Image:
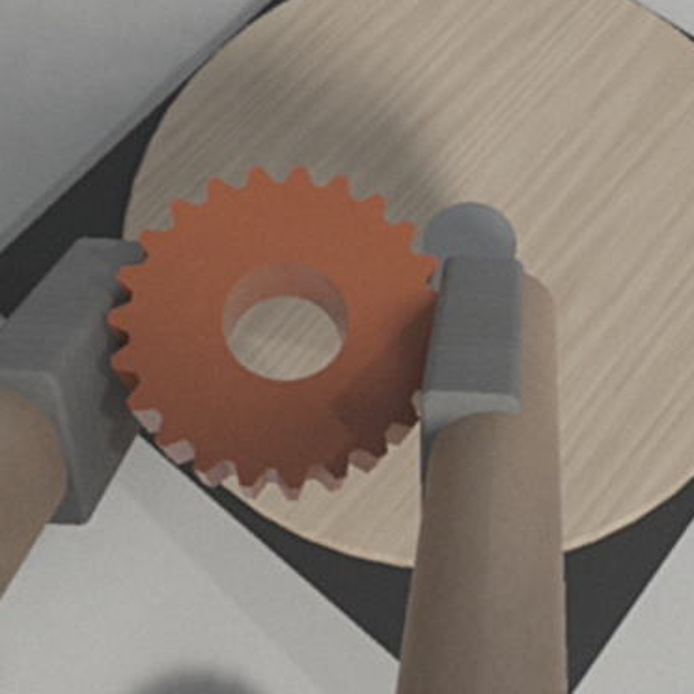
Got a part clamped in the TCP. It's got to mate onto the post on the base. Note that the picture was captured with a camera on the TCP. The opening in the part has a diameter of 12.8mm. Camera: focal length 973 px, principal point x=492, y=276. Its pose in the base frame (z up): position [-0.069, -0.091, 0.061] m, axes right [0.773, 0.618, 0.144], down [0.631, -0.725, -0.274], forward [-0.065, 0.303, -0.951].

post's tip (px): x=469, y=243
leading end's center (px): x=285, y=349
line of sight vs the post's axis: 25°
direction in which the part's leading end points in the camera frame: [-0.20, 0.30, 0.93]
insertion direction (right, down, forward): [0.00, 0.39, 0.92]
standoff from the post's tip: 6 mm
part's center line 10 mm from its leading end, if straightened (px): x=267, y=319
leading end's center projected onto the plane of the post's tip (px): x=294, y=364
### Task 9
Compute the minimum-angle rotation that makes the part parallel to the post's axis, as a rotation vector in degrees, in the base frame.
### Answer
[3, -12, 1]
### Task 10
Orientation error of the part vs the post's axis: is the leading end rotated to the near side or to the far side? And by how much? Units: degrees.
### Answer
far side, 8°
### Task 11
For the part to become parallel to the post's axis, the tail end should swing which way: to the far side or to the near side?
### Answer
far side
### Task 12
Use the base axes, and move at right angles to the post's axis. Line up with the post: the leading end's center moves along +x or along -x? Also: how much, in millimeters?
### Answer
+x, 7 mm
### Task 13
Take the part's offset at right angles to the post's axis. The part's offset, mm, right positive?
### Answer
-25 mm
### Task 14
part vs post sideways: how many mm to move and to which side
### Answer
25 mm, right
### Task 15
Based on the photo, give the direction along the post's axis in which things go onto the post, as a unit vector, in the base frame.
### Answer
[0.18, 0.00, -0.98]
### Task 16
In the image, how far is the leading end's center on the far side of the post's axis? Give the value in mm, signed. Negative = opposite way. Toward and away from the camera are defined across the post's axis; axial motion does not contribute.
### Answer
-9
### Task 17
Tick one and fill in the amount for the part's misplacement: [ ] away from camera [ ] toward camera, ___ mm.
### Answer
Toward camera, 9 mm
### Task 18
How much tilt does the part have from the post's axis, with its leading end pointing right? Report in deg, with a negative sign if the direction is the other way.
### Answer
-10
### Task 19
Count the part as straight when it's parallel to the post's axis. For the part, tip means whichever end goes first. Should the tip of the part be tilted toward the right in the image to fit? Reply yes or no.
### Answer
yes
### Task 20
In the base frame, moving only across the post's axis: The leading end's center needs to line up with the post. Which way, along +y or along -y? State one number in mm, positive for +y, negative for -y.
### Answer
+26
